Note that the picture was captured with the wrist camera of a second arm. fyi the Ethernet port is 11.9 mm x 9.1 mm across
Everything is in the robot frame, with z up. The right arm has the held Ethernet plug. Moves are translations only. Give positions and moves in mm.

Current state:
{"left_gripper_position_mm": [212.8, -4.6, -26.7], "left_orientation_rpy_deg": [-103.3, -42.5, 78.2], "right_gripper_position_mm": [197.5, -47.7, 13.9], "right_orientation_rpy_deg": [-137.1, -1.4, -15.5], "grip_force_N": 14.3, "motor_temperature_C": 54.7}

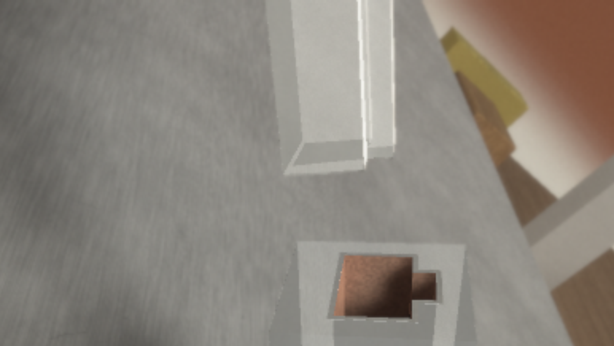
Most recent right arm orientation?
[-137.1, -1.4, -15.5]
